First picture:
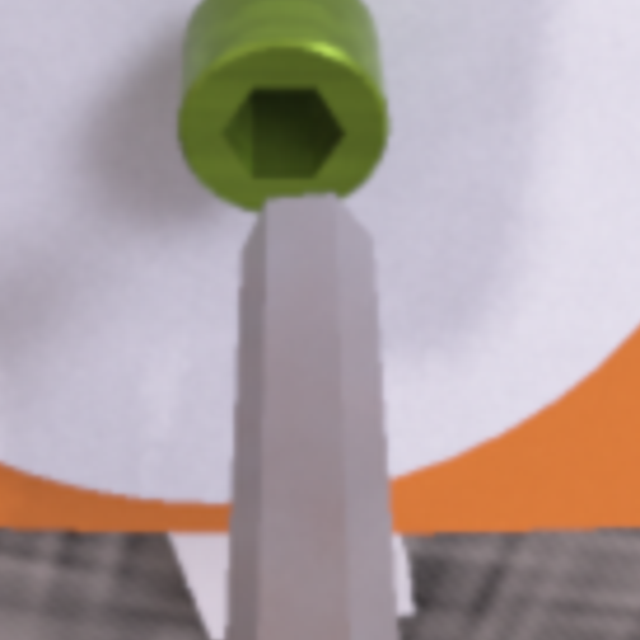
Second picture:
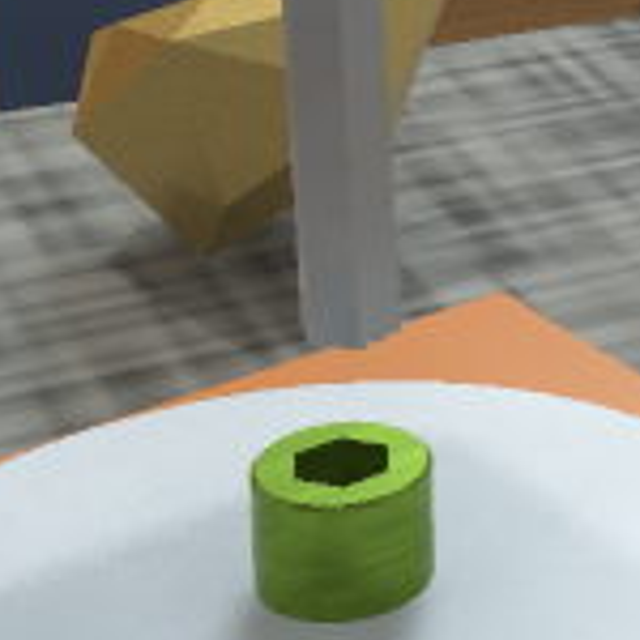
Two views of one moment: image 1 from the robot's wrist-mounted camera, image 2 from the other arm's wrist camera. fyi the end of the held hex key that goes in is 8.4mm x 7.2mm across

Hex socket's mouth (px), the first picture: [283, 133]
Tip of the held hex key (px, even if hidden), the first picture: [307, 239]
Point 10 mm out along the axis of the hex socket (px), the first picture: [286, 220]
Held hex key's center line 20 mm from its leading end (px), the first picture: [309, 456]
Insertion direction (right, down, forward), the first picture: [0.02, -0.43, 0.90]
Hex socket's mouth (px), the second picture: [341, 462]
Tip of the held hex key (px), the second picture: [351, 330]
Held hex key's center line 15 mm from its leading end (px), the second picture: [342, 166]
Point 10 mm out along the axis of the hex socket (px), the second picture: [338, 356]
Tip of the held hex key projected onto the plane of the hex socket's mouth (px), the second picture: [355, 457]
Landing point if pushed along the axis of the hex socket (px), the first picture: [302, 134]
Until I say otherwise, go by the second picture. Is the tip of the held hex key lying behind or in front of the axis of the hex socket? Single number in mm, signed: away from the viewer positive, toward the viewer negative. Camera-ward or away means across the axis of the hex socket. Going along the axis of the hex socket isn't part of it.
0.6
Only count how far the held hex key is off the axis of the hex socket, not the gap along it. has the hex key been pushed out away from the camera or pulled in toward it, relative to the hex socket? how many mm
pushed out away from the camera, 0.6 mm
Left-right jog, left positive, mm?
1.1 mm
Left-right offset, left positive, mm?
-1.1 mm
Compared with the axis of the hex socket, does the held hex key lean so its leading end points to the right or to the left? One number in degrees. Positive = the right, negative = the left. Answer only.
1
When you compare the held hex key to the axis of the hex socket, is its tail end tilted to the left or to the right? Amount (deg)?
Left, 1°
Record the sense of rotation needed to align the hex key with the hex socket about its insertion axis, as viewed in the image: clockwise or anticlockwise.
clockwise
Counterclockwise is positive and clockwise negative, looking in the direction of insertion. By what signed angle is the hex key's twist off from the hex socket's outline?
+8°
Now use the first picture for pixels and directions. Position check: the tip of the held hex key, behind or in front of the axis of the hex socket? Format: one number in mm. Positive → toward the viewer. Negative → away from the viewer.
-0.1
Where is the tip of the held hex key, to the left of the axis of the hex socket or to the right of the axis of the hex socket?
Right
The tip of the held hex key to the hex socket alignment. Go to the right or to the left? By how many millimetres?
Left, 1.3 mm
